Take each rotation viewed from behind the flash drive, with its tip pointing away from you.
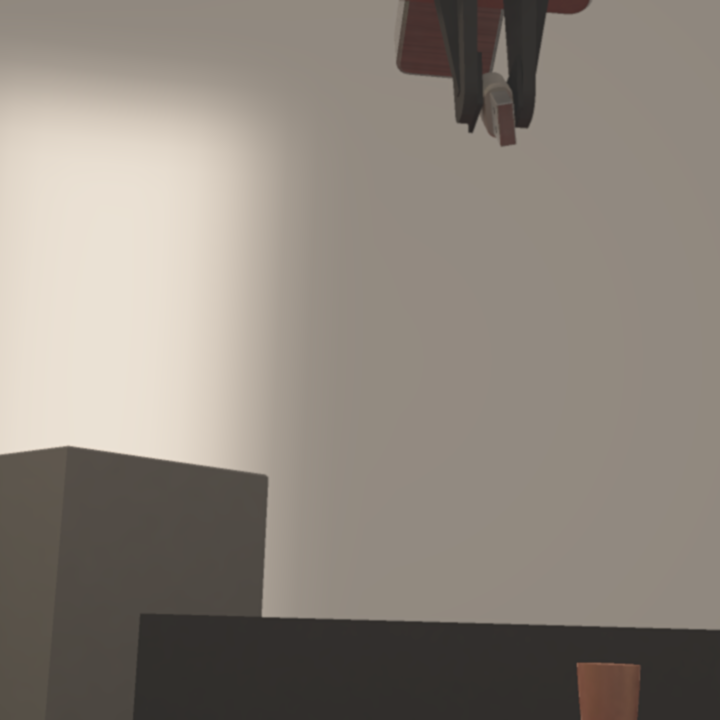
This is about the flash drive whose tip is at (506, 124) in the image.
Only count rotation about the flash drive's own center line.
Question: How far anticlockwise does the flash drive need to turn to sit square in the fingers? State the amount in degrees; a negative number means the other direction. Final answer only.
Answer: 13.7
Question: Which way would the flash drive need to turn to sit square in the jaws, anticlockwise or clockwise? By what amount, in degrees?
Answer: anticlockwise, 13.7°
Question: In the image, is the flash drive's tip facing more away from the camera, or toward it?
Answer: toward
